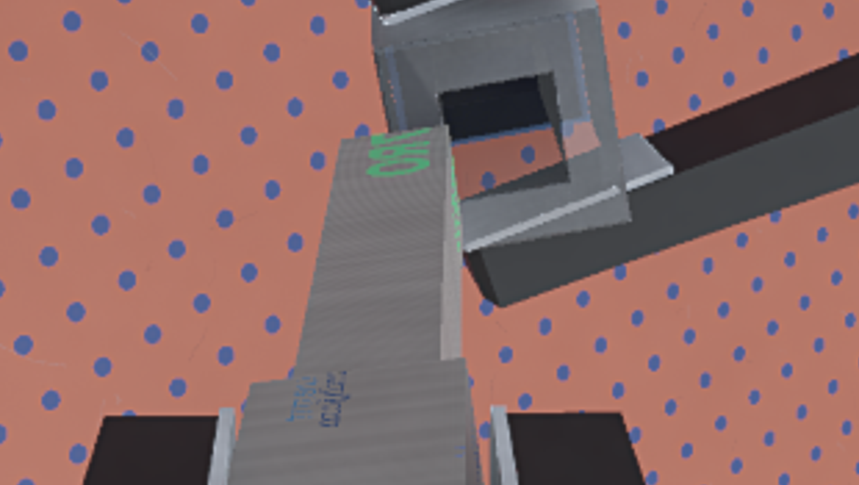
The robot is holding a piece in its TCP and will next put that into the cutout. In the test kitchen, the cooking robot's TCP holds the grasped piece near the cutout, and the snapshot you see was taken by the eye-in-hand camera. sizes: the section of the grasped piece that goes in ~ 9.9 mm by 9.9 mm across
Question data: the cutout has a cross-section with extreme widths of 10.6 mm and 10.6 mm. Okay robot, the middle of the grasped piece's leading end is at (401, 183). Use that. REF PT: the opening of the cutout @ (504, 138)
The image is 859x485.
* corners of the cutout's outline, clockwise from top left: (437, 93), (552, 72), (569, 181), (456, 202)
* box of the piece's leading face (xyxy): [340, 124, 462, 239]
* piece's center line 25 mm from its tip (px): (392, 281)
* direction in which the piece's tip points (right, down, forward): [0.06, -0.37, 0.93]
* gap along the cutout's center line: 0 mm
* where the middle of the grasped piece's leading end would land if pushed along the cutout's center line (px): (401, 181)
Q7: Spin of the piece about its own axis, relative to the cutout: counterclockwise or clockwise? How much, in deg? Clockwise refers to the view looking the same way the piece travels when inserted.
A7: 2° clockwise
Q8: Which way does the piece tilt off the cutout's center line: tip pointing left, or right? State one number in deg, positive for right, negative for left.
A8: 3
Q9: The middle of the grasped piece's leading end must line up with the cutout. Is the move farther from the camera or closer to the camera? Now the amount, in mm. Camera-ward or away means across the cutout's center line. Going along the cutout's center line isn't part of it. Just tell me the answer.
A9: 3 mm closer
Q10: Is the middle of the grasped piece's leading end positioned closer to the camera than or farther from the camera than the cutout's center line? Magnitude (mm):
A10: 3 mm farther
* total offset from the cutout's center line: 10 mm
